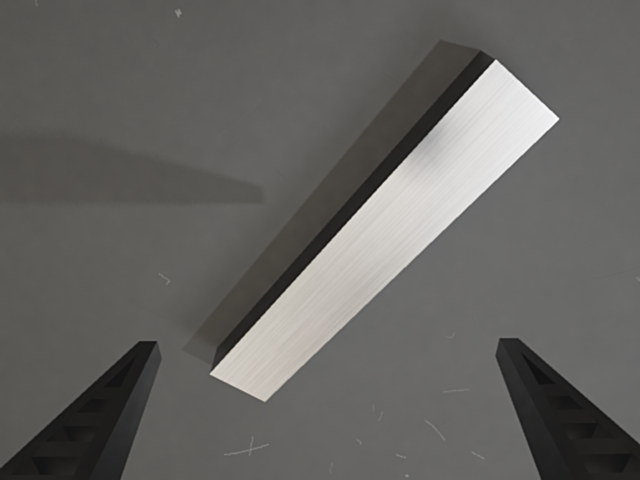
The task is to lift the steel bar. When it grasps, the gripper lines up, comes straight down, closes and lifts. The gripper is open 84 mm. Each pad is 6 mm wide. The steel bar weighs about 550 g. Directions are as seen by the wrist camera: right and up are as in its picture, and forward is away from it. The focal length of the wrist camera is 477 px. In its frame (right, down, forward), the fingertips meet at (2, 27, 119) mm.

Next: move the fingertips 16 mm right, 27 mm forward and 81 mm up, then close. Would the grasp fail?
Yes.

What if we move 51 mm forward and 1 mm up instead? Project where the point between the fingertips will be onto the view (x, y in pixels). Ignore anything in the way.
(325, 314)

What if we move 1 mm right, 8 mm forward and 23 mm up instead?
(332, 255)

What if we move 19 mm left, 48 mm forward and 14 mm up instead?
(269, 277)

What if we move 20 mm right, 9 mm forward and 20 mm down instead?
(401, 414)
